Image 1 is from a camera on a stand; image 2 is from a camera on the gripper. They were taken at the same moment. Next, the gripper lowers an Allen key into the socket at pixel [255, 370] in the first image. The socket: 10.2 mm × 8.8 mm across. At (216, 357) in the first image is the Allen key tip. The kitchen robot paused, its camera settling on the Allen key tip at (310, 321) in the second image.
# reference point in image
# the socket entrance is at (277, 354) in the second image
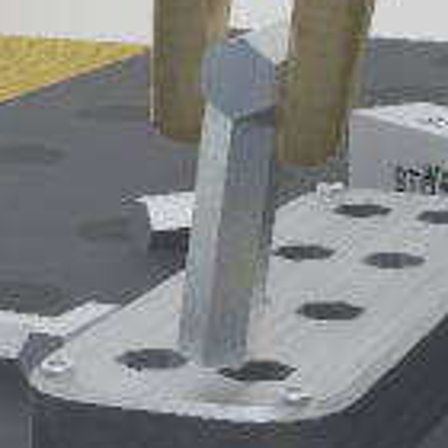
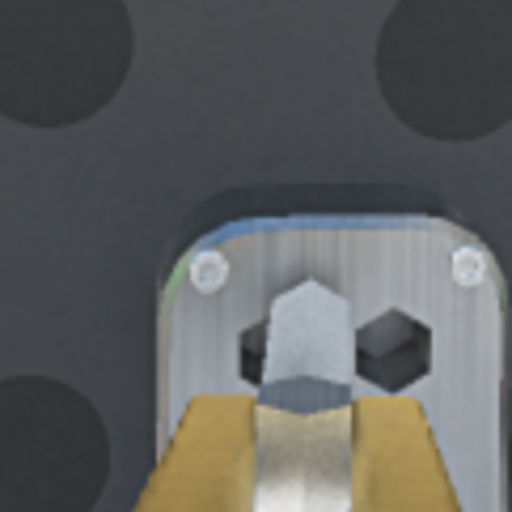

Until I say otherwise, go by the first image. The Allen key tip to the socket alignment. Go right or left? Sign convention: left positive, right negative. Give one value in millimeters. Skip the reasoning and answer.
-4.8
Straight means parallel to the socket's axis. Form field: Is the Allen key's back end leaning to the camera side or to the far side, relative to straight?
The back end leans 3° to the camera side.
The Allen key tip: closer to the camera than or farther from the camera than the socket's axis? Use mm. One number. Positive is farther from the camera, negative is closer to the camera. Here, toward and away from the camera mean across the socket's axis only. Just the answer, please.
-3.1
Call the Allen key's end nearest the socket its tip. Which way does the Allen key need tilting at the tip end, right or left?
Right
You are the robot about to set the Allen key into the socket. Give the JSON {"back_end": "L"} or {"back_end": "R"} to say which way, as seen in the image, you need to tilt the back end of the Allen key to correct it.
{"back_end": "L"}
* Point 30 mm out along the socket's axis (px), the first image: (257, 127)
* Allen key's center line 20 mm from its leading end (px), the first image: (236, 197)
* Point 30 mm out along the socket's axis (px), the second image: (304, 465)
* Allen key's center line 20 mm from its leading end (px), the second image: (306, 387)
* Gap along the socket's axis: 2.6 mm
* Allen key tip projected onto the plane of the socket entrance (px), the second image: (308, 313)
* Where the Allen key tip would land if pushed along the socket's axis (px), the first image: (216, 377)
